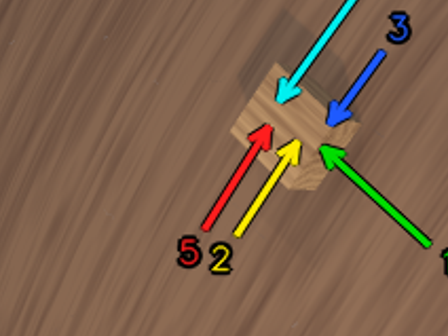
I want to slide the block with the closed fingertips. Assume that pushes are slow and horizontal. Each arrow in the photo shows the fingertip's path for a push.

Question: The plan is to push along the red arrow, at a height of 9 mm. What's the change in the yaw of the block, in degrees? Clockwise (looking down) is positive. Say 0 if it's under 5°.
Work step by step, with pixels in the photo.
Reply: The push goes from (205, 227) to (267, 128).
In the photo, it goes mostly up.
The center of mass is at (295, 127).
The push's line passes left of the center of mass.
Pushing up, left of the center of mass, turns it clockwise.
Answer: 25
